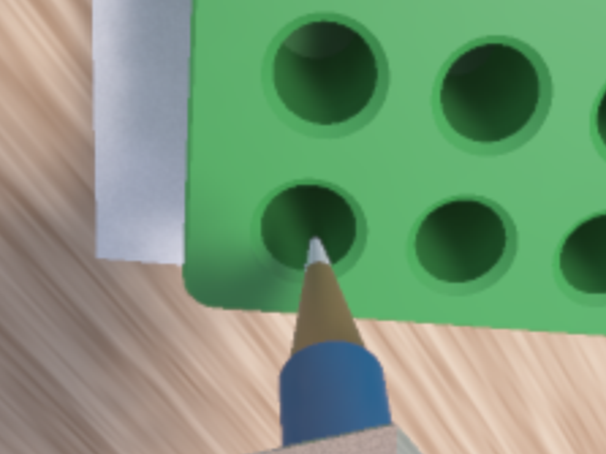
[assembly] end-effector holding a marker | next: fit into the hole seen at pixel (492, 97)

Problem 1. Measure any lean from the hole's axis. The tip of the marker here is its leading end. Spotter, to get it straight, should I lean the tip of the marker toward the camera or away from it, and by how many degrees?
Away from the camera, 9°

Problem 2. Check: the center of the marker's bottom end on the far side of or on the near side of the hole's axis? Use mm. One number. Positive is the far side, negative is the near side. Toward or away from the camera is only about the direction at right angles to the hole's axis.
+13

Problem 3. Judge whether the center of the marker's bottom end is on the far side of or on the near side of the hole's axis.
Far side

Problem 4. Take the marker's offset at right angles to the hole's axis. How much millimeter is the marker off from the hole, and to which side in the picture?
29 mm to the left

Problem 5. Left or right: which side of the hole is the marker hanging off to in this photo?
left
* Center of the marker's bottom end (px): (315, 242)
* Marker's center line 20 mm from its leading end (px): (326, 334)
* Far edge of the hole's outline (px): (502, 144)
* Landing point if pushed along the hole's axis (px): (315, 241)
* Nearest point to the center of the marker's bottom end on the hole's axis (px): (492, 98)
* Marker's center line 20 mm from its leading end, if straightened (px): (322, 314)
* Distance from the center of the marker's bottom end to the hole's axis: 32 mm
